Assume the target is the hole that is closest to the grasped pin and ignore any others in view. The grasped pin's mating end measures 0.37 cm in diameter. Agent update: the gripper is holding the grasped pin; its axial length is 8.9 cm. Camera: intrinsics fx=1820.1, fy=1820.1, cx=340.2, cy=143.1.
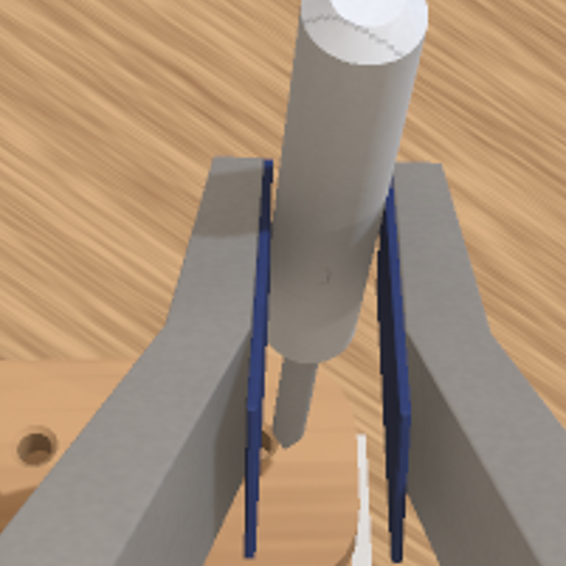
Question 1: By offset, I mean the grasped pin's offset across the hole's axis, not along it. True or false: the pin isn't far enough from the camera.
True
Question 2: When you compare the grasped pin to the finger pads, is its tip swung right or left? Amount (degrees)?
left, 3°
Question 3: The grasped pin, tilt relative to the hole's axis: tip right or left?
left
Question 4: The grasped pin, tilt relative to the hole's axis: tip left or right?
left
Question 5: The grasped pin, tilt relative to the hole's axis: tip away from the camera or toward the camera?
away
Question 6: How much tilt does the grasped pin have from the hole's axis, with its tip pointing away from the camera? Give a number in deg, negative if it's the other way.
4
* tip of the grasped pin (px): (285, 447)
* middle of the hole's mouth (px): (255, 442)
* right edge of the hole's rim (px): (272, 442)
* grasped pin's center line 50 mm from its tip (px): (322, 243)
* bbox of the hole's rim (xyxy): [237, 426, 272, 457]
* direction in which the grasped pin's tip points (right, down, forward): [-0.09, 0.52, 0.85]
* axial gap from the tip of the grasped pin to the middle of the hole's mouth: 3.4 mm
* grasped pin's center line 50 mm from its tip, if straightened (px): (290, 207)
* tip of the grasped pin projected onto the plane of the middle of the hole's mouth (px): (284, 460)
